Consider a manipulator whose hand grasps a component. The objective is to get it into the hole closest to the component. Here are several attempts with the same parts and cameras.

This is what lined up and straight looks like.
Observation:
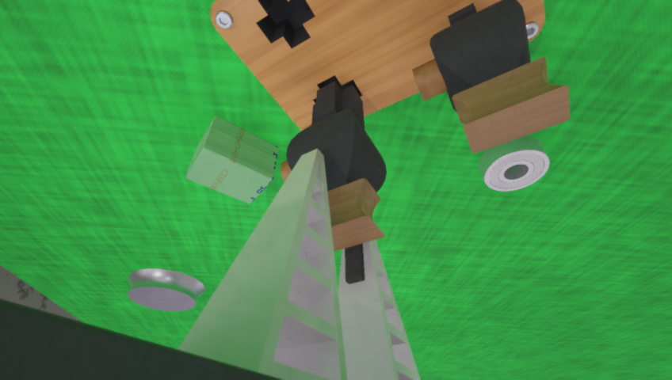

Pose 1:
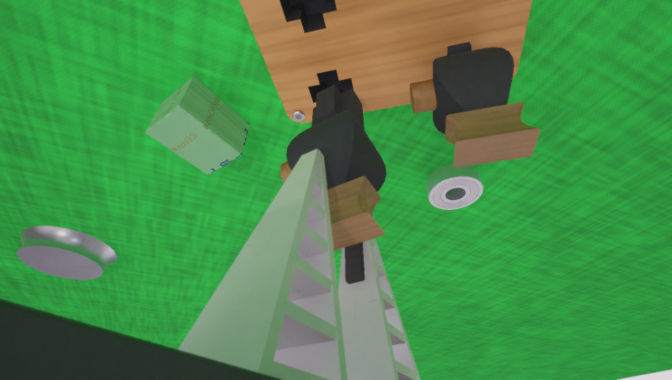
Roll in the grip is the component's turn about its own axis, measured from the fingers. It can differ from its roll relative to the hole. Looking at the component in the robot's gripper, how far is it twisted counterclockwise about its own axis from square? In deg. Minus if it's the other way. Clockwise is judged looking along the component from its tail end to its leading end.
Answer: 0
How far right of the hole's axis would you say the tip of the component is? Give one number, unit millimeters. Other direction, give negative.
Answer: 2.5
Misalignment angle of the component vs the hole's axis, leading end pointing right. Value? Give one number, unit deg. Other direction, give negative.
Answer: 0
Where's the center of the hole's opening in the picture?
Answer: (331, 90)
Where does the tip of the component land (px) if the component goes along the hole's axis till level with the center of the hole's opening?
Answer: (337, 89)
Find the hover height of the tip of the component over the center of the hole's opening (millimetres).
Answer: 10.9

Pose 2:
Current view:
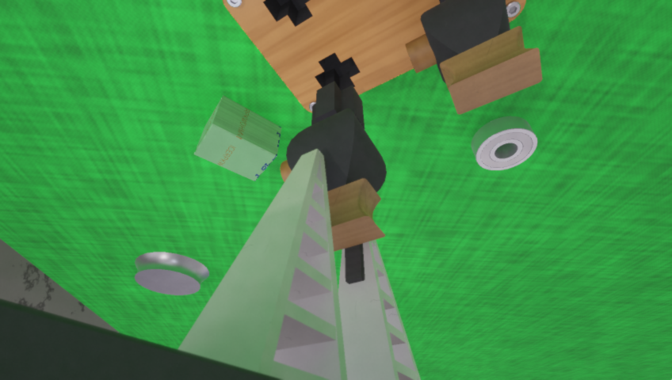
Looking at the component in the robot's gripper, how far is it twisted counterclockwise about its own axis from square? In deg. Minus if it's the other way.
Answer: 0
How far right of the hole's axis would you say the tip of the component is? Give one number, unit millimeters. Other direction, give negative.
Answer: -0.1
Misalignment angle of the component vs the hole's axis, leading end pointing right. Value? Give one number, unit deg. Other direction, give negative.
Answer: 0
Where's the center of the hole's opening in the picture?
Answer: (337, 74)
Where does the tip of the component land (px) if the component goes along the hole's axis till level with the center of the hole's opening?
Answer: (337, 74)
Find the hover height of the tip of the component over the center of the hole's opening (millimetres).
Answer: 20.3

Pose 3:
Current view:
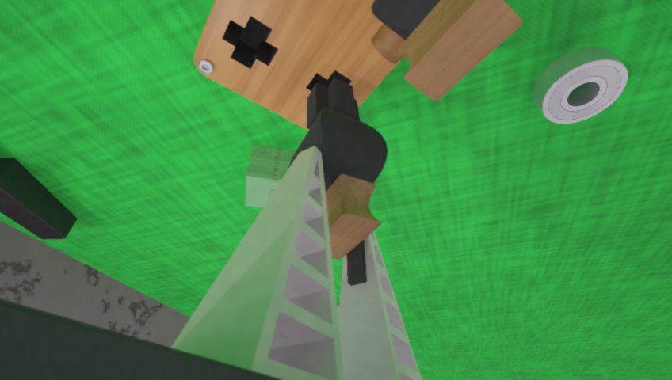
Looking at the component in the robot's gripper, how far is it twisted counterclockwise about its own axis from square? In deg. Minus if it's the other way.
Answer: 32
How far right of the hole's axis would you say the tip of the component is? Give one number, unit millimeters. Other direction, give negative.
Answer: 0.8
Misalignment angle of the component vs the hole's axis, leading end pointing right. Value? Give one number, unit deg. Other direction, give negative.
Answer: -3
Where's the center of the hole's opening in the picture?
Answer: (330, 92)
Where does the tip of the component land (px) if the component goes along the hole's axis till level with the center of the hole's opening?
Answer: (332, 88)
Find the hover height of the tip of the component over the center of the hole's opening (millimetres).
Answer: 6.8

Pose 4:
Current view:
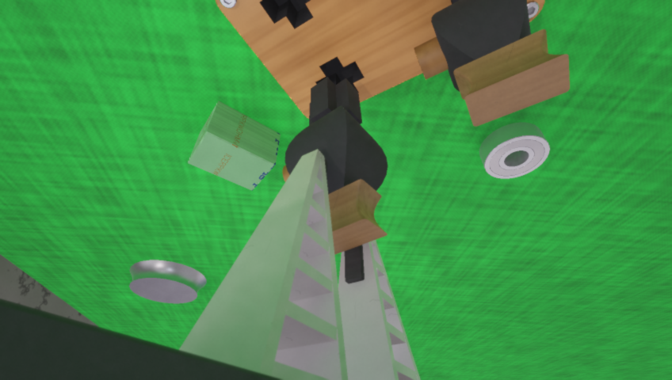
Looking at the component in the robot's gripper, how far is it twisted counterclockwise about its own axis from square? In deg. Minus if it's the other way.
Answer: 8
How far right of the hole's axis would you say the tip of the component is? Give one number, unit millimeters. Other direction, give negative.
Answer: -2.5
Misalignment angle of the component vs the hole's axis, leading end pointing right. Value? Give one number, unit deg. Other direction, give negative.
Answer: -2
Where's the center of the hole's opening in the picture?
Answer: (339, 79)
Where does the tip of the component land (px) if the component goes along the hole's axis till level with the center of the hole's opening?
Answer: (333, 82)
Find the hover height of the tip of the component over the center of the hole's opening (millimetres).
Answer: 9.9
